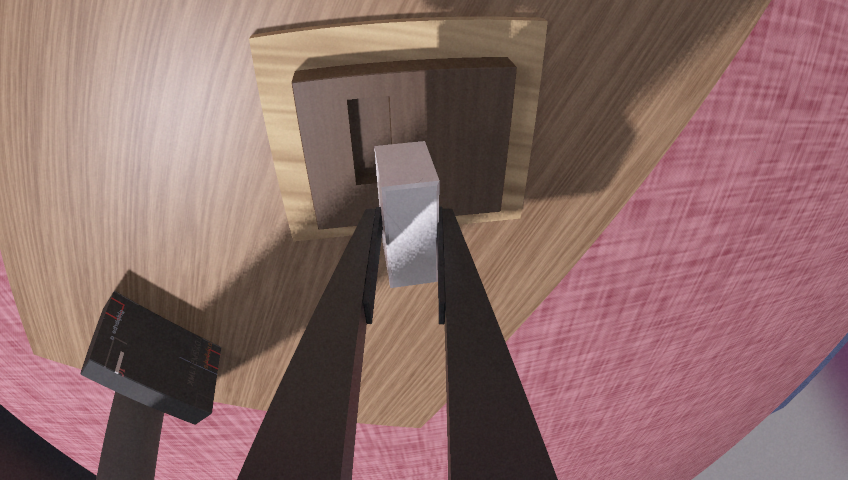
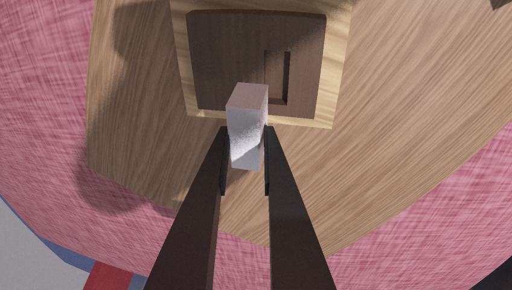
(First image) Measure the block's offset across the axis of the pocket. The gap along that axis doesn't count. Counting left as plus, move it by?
7.8 mm

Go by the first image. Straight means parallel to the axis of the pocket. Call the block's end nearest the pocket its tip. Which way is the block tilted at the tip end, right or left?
Left

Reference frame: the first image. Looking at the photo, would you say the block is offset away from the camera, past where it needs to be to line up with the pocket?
No

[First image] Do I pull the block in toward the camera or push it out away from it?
Push it out away from the camera, 1.4 mm.

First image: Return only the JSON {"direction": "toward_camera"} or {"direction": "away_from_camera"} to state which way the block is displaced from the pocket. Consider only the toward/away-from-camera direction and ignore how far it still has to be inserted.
{"direction": "toward_camera"}
